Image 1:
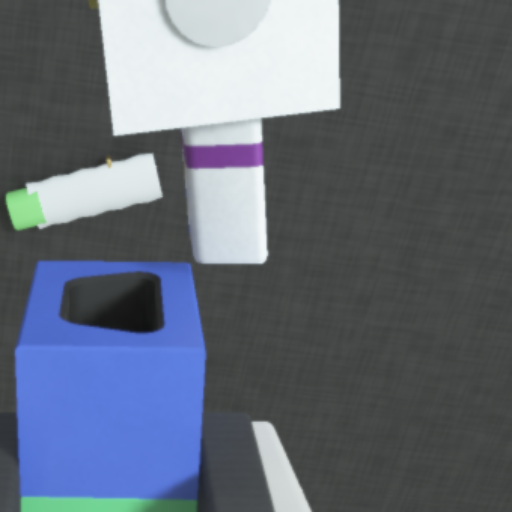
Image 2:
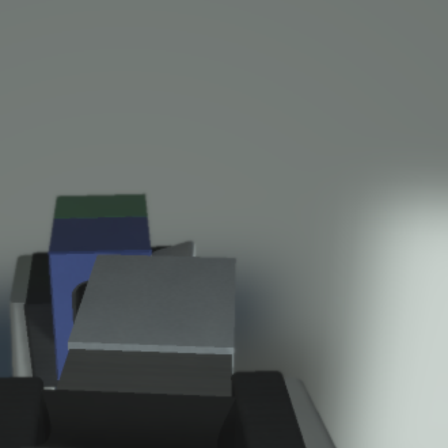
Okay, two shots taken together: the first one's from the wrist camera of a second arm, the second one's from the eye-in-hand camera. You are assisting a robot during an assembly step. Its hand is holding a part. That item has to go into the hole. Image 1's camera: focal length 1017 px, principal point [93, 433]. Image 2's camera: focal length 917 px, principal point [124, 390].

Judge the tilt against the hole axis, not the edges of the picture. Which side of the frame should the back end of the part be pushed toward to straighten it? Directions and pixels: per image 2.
Right

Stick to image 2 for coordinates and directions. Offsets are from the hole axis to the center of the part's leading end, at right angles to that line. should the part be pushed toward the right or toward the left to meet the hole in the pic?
toward the left

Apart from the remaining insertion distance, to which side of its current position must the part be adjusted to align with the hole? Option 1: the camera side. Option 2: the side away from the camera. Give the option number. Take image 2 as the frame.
2

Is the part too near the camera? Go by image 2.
Yes

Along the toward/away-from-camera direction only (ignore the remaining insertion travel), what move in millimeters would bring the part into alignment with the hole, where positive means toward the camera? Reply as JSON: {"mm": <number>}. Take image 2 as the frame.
{"mm": -9.4}
